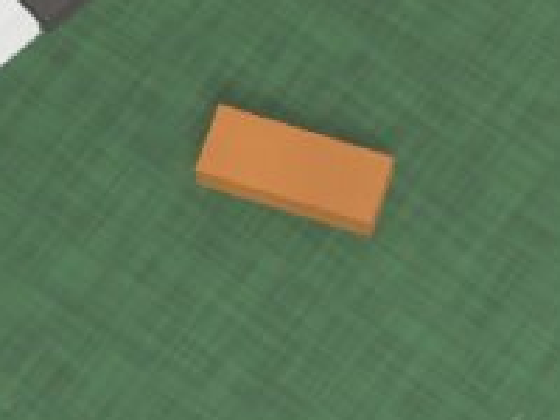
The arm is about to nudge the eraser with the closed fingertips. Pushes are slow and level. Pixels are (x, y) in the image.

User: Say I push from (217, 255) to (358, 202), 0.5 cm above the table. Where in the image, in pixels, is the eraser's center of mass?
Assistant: (295, 170)

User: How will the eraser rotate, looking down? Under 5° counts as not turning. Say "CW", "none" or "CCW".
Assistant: CCW
